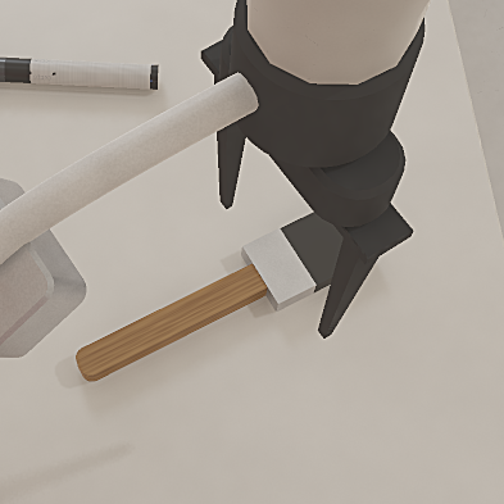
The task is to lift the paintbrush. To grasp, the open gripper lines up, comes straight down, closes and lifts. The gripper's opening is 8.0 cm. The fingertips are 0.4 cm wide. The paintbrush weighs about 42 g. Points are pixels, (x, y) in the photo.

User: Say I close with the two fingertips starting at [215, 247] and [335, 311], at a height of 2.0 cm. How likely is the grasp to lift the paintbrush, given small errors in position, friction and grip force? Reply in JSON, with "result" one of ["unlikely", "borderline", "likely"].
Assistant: {"result": "unlikely"}
